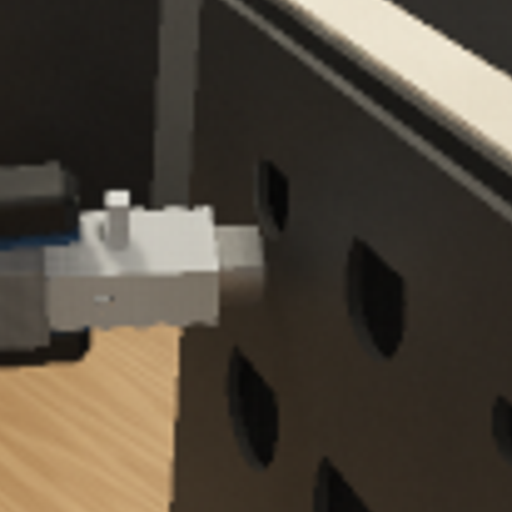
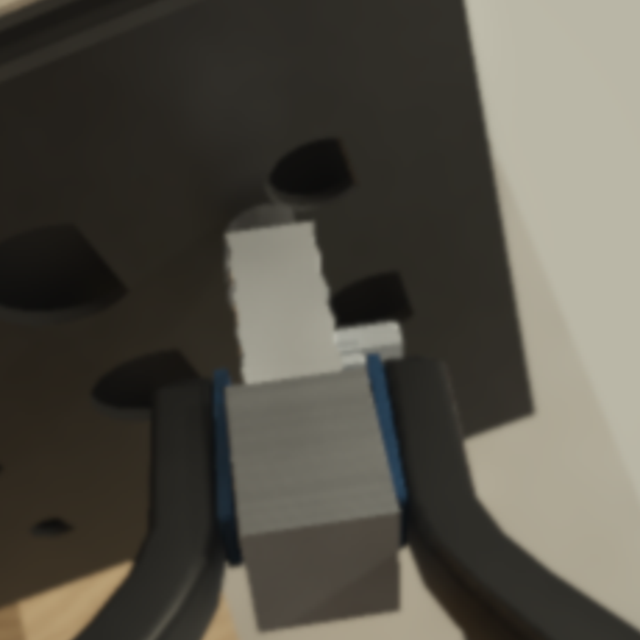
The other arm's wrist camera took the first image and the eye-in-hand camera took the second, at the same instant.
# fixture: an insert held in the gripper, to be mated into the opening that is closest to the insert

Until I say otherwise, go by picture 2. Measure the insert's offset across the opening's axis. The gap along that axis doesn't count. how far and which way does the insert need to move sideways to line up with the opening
8 mm right
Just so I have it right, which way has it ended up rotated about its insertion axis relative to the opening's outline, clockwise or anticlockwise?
Clockwise
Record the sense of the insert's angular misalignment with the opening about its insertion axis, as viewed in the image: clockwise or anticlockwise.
clockwise
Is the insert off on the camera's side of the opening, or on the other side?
the other side
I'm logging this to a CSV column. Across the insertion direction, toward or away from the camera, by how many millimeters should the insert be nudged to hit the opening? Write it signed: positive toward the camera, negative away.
5
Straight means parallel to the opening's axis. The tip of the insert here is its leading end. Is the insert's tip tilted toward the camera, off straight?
No.
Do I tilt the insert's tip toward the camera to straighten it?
Yes.
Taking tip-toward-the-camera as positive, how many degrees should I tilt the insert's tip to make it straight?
15 degrees
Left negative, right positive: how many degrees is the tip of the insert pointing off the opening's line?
5°
